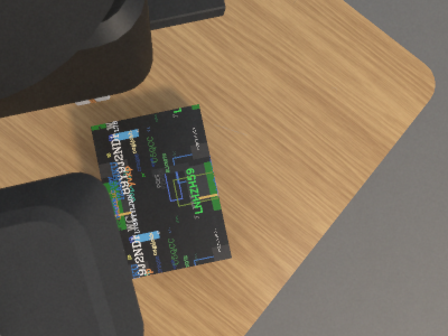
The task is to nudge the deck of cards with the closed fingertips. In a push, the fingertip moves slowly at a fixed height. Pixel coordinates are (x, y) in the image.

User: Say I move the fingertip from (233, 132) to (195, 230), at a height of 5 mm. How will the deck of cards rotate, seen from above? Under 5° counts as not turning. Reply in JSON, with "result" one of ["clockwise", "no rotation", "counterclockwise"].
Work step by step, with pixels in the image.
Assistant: In the image, it goes mostly down.
The center of mass is at (160, 191).
The push's line passes right of the center of mass.
Pushing down, right of the center of mass, turns it clockwise.
Answer: {"result": "clockwise"}
